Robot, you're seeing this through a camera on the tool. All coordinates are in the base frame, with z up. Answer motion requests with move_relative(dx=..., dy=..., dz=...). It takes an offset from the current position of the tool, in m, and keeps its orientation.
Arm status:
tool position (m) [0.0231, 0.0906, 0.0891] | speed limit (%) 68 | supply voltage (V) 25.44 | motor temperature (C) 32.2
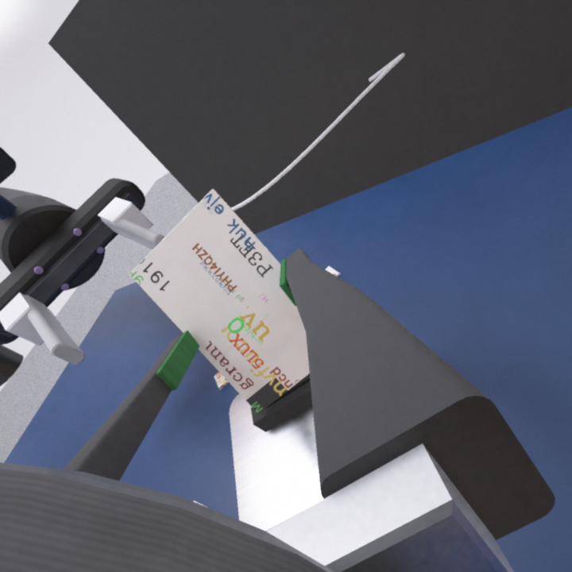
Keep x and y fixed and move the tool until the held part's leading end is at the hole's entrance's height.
move_relative(dx=0.0000, dy=0.0000, dz=-0.0053)
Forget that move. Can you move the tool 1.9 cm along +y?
move_relative(dx=0.0000, dy=0.0190, dz=0.0000)
